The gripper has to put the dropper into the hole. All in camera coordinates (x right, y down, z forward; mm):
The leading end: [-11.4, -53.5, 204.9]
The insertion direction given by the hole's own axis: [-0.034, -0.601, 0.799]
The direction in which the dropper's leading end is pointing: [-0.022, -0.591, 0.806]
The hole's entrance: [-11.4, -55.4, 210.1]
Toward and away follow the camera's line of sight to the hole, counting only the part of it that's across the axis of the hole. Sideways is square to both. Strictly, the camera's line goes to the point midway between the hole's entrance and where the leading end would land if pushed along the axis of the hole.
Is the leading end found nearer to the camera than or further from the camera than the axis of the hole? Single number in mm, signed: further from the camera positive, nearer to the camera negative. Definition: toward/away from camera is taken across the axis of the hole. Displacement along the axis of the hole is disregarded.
-1.6
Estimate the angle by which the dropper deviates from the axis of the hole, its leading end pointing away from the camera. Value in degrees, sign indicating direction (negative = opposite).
1
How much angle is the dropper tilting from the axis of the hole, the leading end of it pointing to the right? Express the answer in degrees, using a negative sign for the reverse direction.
1
